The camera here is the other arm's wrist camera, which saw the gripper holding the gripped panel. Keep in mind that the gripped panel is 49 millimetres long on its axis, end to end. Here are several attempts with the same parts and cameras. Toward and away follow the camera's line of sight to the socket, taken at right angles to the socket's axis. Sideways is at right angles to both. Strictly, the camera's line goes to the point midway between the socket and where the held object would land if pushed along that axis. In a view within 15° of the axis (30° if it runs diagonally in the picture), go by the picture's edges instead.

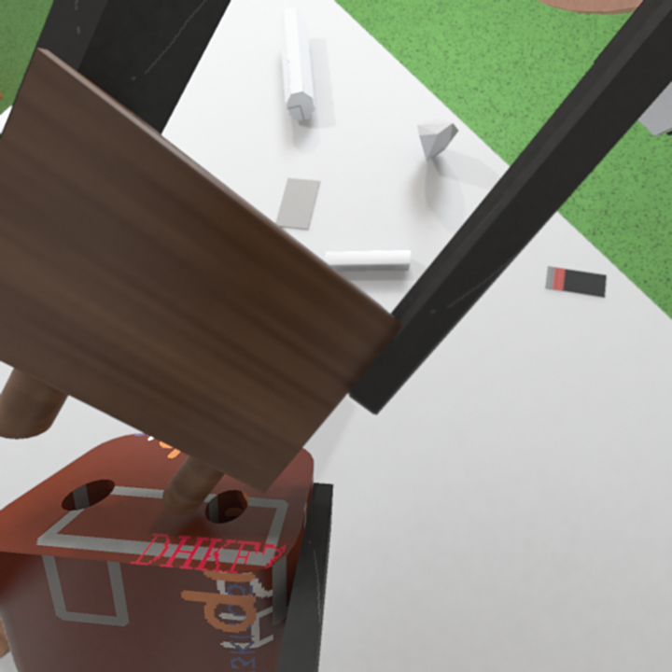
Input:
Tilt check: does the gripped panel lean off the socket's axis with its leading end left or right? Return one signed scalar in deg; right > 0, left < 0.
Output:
-25
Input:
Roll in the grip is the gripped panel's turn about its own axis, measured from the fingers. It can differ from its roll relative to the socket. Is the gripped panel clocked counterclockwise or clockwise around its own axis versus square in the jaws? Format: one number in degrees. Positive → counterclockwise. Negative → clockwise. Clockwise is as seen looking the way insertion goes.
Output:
8
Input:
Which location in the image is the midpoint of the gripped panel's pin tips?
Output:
x=106, y=463
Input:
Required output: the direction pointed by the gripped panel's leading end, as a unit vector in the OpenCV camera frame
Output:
[-0.60, 0.77, 0.19]

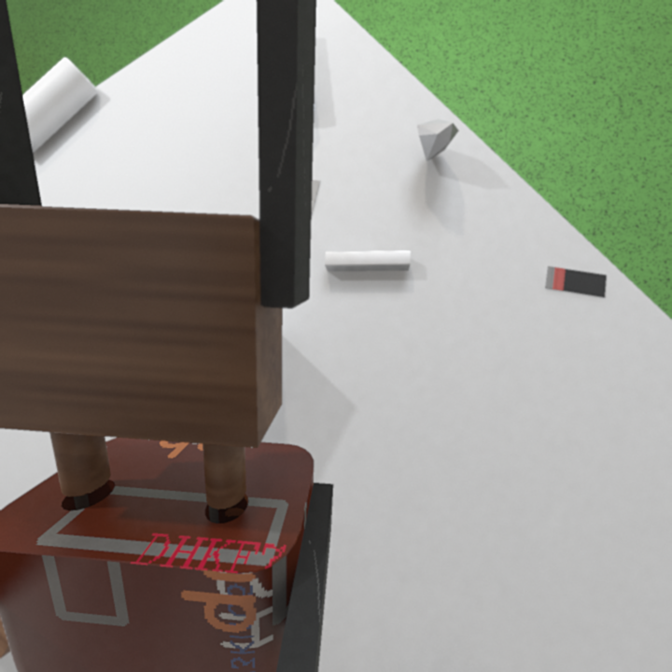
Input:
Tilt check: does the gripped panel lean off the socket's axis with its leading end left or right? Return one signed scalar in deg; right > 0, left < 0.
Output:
0
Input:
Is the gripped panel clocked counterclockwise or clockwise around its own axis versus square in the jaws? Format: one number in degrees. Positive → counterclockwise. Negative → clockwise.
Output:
0
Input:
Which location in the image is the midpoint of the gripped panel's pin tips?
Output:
x=156, y=490
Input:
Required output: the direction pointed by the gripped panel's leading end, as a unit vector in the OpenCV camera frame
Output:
[-0.05, 0.98, 0.21]

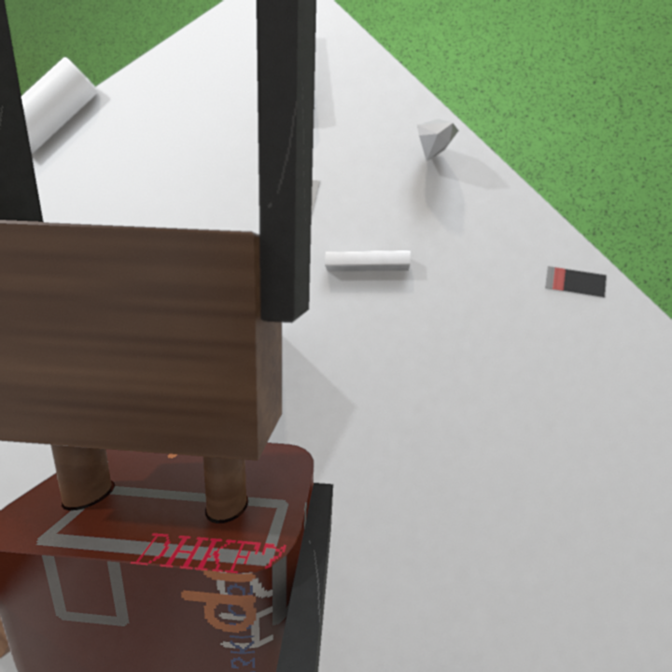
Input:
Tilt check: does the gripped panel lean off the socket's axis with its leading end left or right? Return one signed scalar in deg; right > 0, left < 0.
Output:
0
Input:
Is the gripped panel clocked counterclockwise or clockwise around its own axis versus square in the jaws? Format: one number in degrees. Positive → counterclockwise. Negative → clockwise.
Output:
0
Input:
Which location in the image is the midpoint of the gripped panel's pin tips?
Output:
x=157, y=500
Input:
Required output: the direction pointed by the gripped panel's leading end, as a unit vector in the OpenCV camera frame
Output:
[-0.05, 0.98, 0.21]

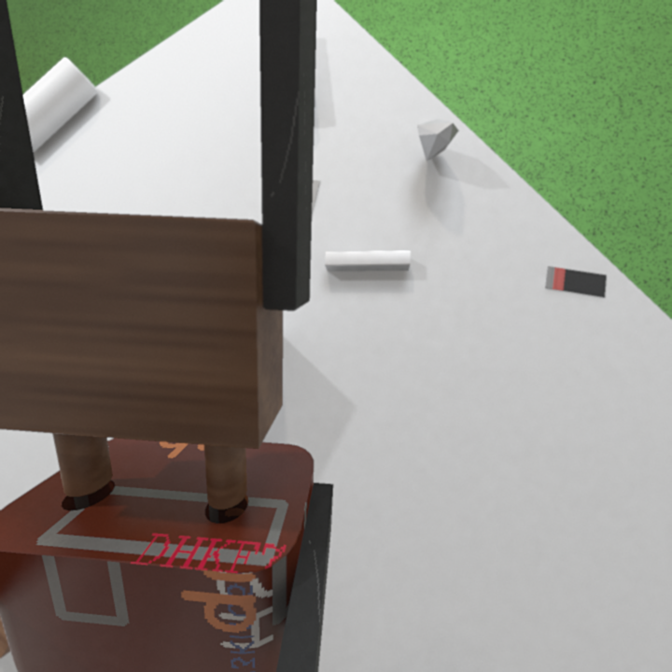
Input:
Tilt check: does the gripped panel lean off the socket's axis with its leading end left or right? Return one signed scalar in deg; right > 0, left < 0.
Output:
0
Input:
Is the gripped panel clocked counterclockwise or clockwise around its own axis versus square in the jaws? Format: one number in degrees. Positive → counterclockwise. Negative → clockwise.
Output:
-1
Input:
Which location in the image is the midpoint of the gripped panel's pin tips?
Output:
x=158, y=490
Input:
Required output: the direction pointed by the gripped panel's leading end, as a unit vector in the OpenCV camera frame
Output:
[-0.05, 0.98, 0.21]

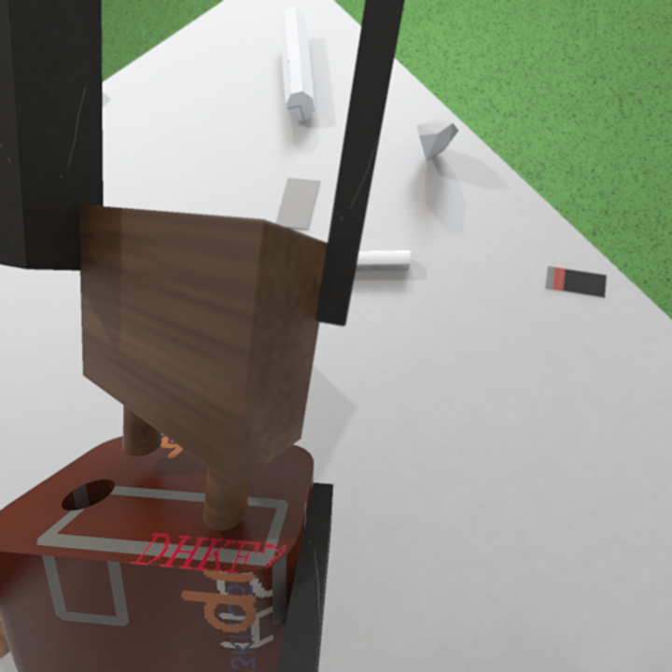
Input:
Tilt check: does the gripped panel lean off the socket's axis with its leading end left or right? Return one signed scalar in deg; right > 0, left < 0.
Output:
-6
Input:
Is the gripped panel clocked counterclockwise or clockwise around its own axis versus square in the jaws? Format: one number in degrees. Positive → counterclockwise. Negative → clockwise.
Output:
-26
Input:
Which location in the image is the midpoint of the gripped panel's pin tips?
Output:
x=179, y=477
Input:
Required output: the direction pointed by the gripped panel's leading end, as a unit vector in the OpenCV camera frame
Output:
[-0.17, 0.96, 0.21]

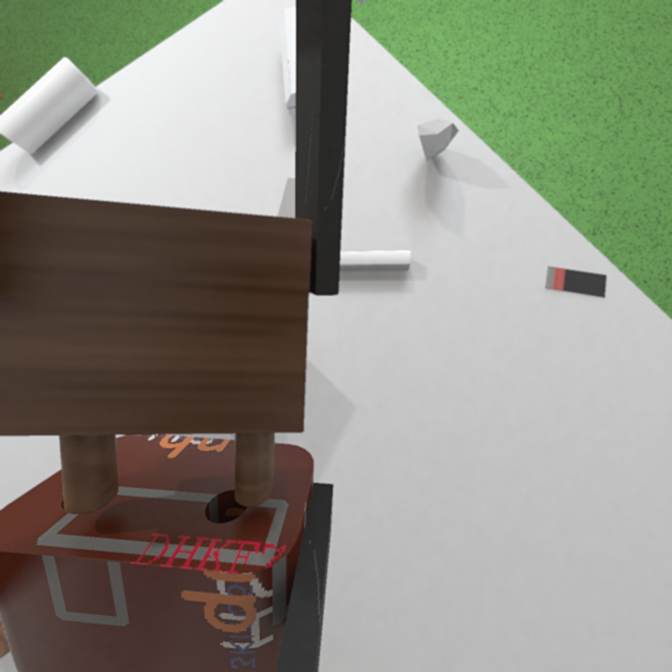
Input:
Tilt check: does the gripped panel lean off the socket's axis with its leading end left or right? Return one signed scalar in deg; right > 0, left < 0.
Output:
-3
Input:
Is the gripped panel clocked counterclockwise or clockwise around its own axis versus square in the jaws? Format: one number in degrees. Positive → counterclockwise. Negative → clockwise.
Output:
-19
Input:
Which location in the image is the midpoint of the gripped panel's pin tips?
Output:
x=176, y=498
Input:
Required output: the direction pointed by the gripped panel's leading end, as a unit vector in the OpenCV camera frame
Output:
[-0.05, 0.99, 0.12]

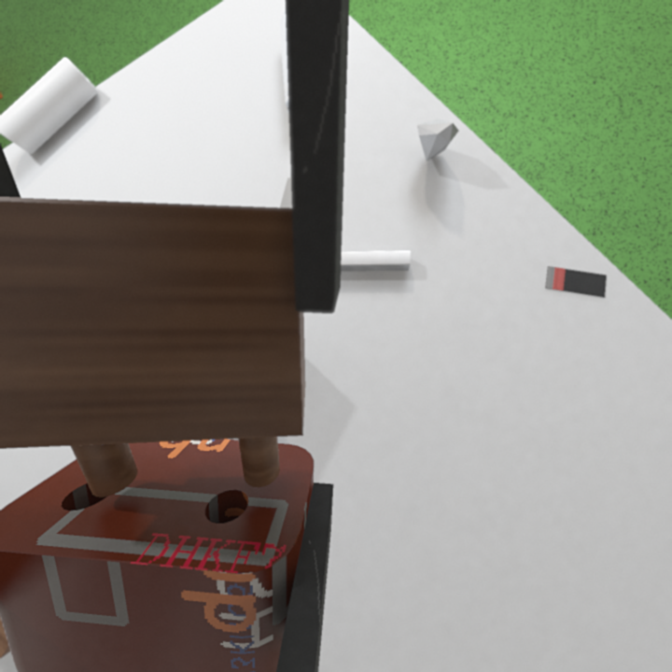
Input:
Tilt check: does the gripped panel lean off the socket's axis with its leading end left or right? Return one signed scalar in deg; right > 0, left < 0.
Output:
7
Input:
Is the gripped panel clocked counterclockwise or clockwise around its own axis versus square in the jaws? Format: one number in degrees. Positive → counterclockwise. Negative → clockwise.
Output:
9
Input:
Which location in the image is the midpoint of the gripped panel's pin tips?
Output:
x=191, y=477
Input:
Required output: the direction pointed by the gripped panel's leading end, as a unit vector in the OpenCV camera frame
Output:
[-0.03, 0.92, 0.38]

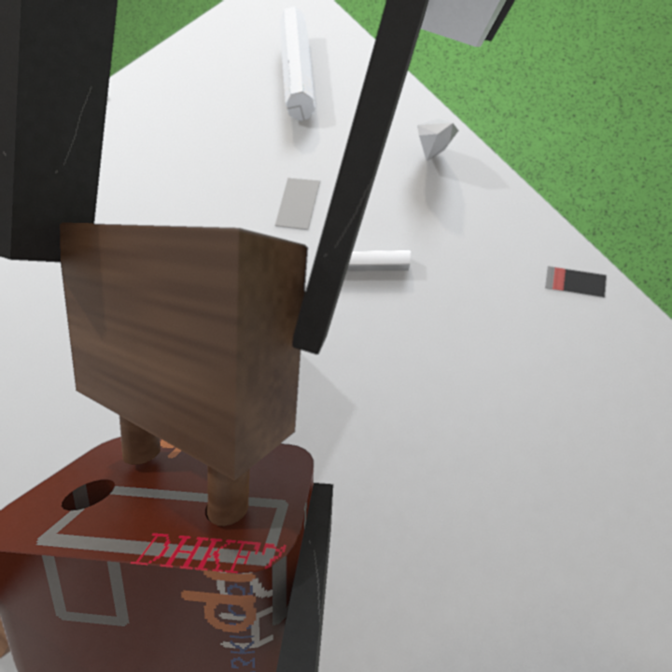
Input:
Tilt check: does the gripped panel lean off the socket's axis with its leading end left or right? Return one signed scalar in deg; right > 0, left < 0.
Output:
-2
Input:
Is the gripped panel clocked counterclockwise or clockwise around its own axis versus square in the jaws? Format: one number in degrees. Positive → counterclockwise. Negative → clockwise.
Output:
-24
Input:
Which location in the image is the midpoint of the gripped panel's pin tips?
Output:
x=181, y=480
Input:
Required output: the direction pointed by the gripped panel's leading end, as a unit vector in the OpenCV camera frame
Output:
[-0.10, 0.97, 0.22]
